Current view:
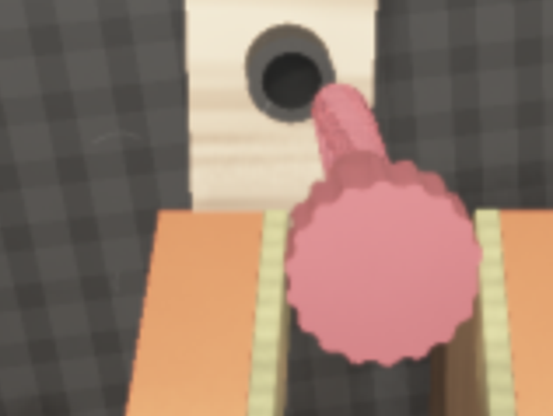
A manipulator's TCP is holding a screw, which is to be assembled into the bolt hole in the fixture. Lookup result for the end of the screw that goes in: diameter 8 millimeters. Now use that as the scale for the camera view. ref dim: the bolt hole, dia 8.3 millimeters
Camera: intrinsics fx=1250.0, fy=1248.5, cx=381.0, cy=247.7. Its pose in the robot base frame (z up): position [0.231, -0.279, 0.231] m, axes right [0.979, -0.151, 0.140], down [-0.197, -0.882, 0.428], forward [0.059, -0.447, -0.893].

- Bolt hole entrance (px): (291, 81)
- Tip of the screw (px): (340, 110)
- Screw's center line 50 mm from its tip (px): (378, 249)
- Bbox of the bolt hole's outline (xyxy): [261, 52, 321, 109]
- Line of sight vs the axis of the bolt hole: 18°
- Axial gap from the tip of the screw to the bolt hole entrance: 5 mm
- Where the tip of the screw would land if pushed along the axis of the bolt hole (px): (336, 99)

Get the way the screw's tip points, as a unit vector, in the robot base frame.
[0.02, -0.06, -1.00]

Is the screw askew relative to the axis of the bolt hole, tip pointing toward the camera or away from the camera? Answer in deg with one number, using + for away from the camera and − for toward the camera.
3

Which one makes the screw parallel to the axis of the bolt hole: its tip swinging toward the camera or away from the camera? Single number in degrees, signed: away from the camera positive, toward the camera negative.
-3

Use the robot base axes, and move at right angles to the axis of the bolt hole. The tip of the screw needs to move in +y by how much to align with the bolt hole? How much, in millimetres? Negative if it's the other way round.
4

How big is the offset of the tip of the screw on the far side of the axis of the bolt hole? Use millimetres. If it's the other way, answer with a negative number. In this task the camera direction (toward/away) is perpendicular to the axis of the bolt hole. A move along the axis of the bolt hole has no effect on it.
4

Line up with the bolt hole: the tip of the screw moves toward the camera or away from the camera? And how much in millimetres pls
Toward, 4 mm

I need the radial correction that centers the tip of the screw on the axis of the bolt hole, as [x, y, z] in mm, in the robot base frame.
[-5.7, 3.9, 0.0]
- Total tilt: 4°
